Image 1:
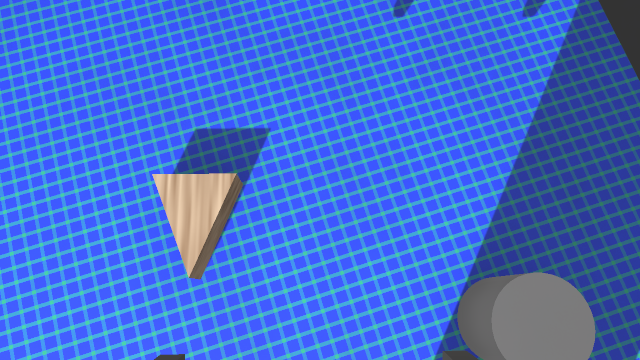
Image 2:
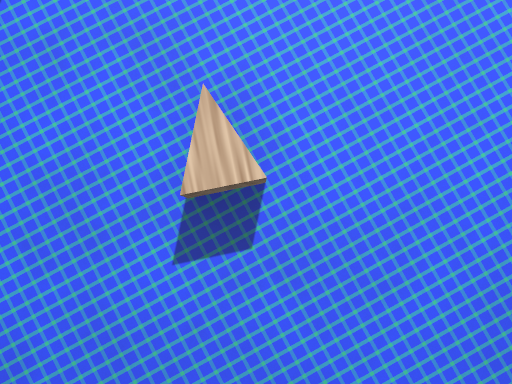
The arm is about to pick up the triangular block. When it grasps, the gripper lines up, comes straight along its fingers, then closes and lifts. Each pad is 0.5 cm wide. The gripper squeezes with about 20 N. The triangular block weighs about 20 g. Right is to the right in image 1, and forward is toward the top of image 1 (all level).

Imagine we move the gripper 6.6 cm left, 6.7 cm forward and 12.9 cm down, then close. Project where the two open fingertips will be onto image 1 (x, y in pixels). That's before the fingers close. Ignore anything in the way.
[135, 206] and [261, 205]

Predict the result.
It's held firmly, and lifts cleanly.

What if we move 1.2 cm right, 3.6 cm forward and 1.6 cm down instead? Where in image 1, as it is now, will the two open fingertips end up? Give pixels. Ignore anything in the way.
[242, 236] and [459, 234]

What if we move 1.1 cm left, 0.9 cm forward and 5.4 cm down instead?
[194, 319] and [377, 317]
